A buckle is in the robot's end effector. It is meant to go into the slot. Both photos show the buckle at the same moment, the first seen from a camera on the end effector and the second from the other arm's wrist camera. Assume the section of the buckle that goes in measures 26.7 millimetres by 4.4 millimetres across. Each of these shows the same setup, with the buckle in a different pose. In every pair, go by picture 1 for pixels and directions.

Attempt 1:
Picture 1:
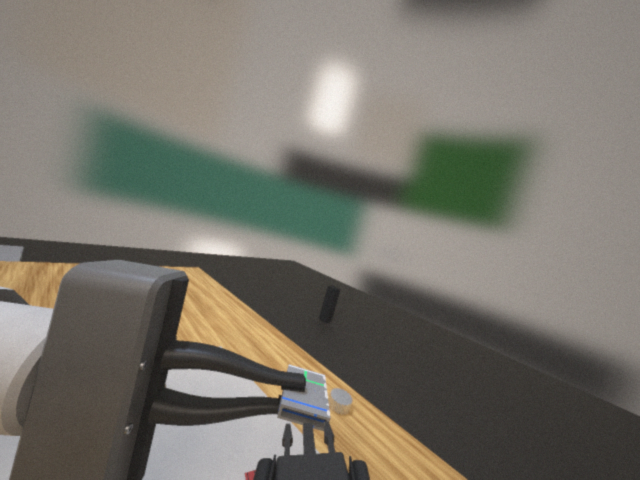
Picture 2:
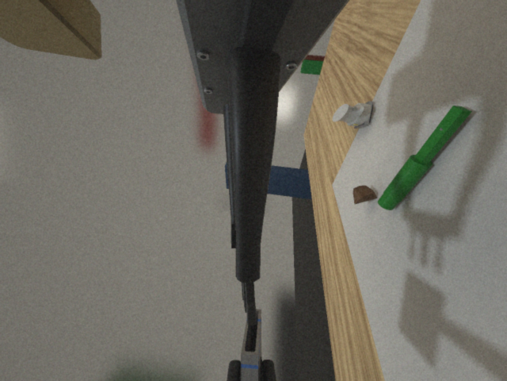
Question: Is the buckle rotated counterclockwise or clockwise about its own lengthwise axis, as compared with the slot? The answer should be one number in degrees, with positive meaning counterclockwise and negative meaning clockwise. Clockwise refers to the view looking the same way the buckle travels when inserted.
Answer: +16
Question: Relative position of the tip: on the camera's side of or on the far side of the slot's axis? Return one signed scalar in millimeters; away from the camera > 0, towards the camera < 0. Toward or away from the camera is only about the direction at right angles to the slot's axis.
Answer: -1.7
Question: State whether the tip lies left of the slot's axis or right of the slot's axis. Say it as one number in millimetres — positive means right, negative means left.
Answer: +2.2
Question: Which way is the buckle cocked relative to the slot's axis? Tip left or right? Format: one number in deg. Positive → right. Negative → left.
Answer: -4
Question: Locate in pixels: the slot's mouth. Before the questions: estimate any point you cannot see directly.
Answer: (303, 418)

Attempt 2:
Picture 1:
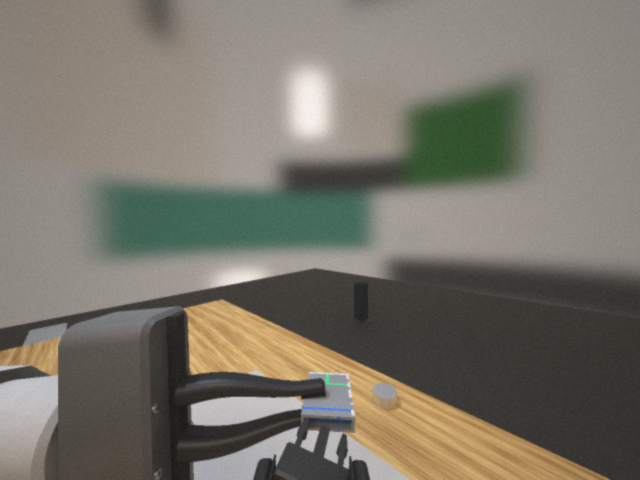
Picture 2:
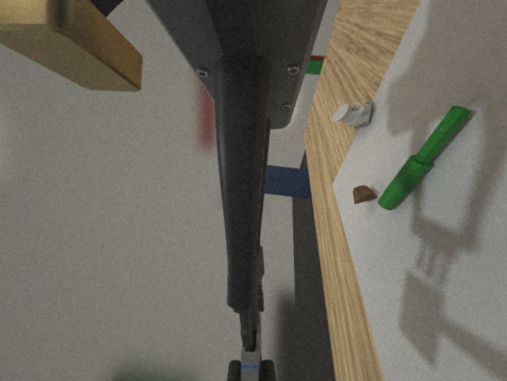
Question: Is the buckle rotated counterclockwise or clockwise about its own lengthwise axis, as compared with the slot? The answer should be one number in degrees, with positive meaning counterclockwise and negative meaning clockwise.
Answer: -14
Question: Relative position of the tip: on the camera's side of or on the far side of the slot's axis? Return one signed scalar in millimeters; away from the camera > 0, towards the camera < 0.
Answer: +1.4
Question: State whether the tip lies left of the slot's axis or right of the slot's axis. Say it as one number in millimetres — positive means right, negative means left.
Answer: -1.6
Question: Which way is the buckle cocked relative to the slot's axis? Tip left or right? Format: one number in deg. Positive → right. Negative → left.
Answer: +9
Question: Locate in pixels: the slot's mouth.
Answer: (327, 423)
